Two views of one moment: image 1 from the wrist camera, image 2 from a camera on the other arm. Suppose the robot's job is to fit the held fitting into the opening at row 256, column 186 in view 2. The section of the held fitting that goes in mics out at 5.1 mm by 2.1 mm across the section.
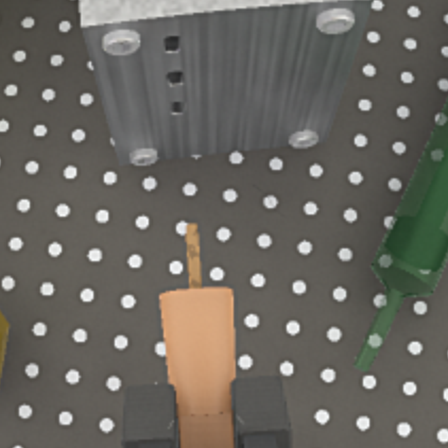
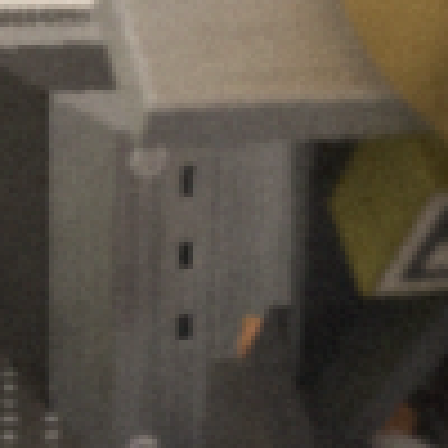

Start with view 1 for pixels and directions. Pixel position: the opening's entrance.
[175, 78]

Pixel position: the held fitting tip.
[191, 227]

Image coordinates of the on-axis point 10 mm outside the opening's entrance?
[181, 131]

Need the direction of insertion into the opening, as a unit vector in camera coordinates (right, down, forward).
[-0.12, -0.99, 0.11]

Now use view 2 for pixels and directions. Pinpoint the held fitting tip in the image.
[246, 329]

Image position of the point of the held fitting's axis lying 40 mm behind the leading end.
[360, 431]

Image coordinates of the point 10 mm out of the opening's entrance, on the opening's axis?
[210, 272]

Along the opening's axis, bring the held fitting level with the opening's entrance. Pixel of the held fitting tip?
[184, 284]

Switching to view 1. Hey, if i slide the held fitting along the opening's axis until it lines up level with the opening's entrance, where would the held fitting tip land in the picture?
[174, 90]

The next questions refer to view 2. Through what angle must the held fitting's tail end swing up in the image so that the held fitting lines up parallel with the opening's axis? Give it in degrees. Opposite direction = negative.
1

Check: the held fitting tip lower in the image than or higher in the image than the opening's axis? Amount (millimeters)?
lower, 5.0 mm

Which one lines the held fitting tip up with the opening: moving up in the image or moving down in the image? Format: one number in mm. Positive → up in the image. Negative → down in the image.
5.0

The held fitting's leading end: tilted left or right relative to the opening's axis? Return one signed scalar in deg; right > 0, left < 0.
3

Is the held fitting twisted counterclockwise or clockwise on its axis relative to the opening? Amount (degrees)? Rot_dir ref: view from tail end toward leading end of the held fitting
Hard to tell from this view: probably between 21 degrees clockwise and 16 degrees counterclockwise. A closer look or another angle would help.

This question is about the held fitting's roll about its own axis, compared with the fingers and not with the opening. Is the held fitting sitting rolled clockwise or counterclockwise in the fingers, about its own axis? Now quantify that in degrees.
Unclear from this view: somewhere between 13 degrees clockwise and 25 degrees counterclockwise. I'd look again from closer, or from another side.
